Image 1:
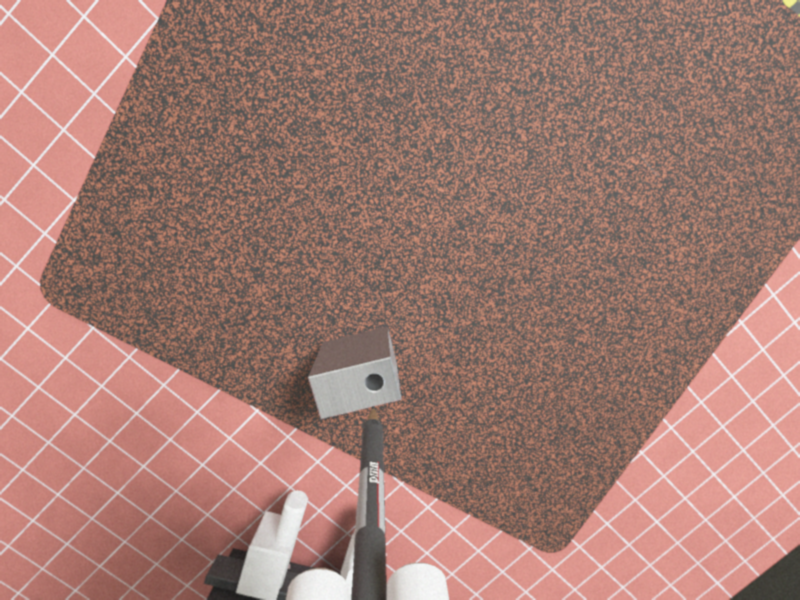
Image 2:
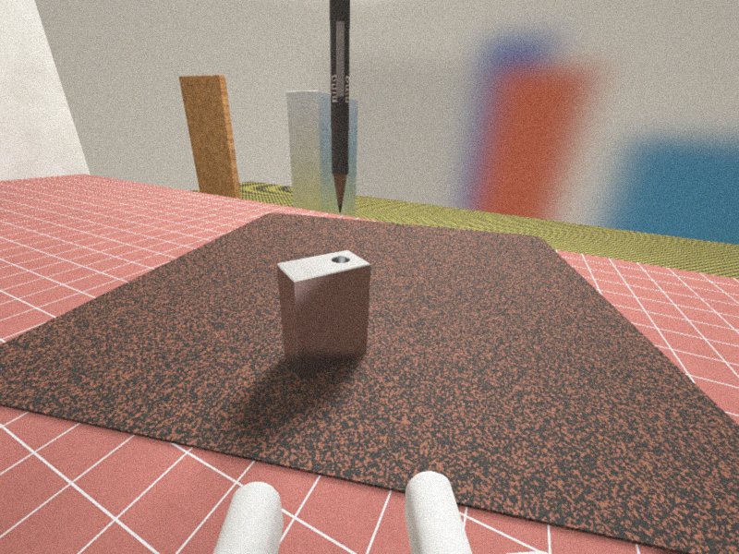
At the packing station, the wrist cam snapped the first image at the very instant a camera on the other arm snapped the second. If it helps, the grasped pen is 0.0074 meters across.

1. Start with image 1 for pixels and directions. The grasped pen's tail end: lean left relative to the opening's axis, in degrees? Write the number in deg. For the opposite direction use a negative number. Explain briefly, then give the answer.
Leading end at x=373, y=406
50 mm back along its center line: x=371, y=485
If it were straight, that would be at x=371, y=486
The difference has a component of 0.6 px left
At about 3.5 px/mm, that's 0.6 / 3.5 = 0.2 mm
Its tail end leans asin(0.2 / 50) = 0° that way
Answer: 0

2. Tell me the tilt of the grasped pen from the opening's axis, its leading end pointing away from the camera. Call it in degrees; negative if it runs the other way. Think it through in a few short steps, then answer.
If it were straight, the grasped pen would be seen about 26° from end-on
It's seen about 26° from end-on
Its tail end leans 26 - 26 = 0°
Answer: 0
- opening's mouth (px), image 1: x=374, y=382
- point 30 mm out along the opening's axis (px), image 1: x=374, y=413
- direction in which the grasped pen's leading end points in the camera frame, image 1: [-0.05, -0.19, 0.98]
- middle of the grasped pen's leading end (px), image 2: x=340, y=212
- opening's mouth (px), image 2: x=340, y=259
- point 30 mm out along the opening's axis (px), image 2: x=340, y=198
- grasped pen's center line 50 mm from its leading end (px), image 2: x=339, y=86
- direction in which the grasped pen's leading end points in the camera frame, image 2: [-0.04, 0.91, 0.41]
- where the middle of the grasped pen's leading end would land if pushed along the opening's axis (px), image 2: x=339, y=259
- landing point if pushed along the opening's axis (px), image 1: x=373, y=383
